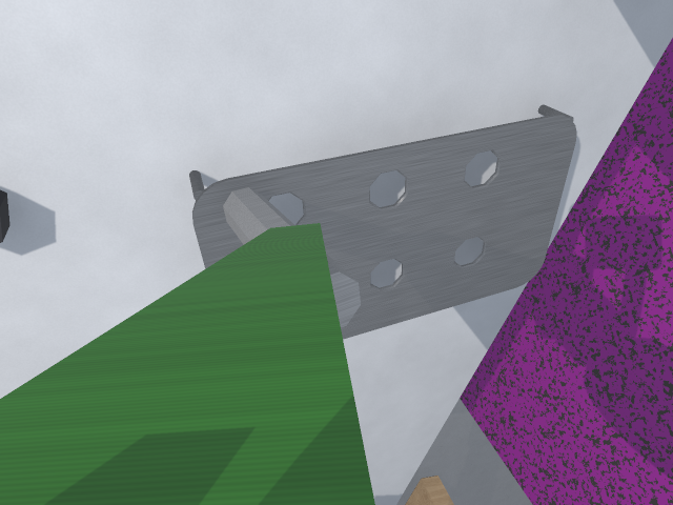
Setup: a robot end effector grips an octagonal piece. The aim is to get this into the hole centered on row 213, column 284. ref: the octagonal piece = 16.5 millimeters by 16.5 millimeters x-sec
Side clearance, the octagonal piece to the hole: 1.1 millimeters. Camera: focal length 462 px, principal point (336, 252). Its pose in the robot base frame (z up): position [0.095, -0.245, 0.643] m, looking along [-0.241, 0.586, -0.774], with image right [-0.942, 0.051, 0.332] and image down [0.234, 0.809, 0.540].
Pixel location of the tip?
(244, 208)
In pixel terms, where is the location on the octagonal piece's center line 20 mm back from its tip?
(258, 224)
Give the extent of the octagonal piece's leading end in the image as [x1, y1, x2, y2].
[223, 187, 265, 228]
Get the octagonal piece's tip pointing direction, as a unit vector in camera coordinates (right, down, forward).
[-0.43, -0.37, 0.83]
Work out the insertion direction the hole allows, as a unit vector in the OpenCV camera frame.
[-0.33, -0.54, 0.77]
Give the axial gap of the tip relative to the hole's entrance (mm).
9.2 mm
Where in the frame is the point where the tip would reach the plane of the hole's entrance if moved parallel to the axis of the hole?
(240, 198)
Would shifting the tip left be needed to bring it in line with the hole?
No
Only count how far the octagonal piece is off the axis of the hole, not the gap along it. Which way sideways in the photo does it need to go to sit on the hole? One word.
right
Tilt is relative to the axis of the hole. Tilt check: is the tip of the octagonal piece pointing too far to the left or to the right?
left
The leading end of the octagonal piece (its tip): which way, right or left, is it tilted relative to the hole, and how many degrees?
Left, 9°
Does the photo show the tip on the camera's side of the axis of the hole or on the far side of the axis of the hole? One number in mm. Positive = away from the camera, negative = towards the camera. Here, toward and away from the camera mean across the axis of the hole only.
-15.5
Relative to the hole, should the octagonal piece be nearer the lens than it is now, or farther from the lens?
Farther
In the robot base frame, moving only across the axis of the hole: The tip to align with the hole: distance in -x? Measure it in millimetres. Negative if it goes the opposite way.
17.3
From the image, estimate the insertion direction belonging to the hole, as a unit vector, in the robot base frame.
[0.00, 0.00, -1.00]
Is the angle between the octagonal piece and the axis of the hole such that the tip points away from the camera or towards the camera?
Away
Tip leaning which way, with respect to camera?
Away from the camera.
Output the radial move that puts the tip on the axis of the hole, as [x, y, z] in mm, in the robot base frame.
[-17.3, 11.9, 0.0]
